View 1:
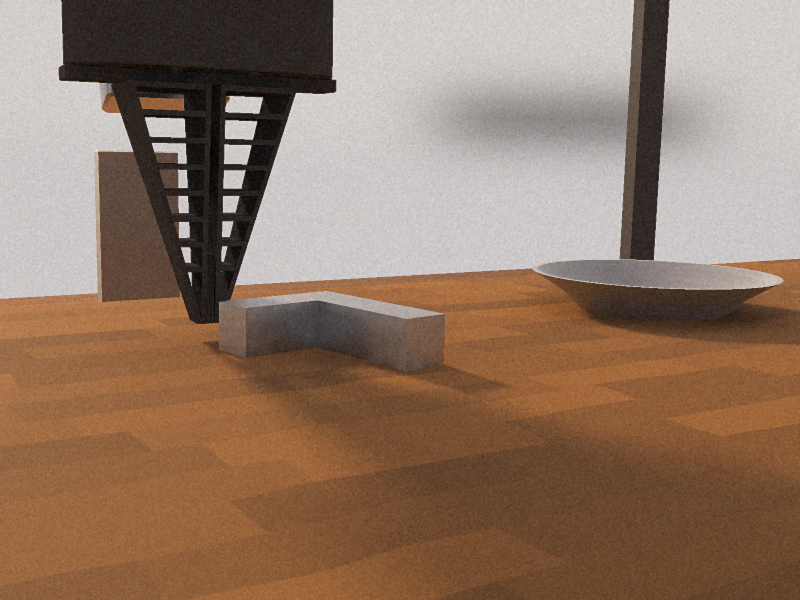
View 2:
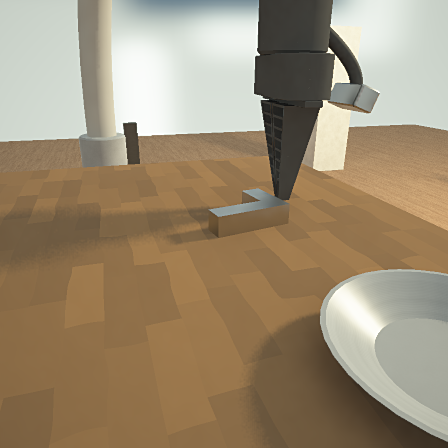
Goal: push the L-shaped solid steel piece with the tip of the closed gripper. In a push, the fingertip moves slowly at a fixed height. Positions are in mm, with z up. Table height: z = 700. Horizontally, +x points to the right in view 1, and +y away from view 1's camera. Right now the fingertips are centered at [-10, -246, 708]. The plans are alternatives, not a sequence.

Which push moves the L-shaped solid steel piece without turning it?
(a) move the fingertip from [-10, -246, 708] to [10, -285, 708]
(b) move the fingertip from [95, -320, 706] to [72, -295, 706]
(b)

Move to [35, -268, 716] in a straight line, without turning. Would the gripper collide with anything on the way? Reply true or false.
true

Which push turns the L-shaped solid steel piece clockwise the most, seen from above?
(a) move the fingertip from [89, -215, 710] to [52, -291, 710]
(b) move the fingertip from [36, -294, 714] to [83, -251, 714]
(a)

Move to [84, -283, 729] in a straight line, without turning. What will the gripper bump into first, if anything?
The L-shaped solid steel piece

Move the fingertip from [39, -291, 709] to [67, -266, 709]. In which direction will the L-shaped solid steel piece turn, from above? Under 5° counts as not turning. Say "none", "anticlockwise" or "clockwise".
anticlockwise

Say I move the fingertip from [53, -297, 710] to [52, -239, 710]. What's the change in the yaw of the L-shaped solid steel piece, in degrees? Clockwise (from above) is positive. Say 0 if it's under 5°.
-46

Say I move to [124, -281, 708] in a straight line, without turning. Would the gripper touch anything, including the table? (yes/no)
yes

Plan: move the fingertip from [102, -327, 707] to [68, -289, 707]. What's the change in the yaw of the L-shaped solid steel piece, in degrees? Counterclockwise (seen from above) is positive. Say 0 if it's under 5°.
0
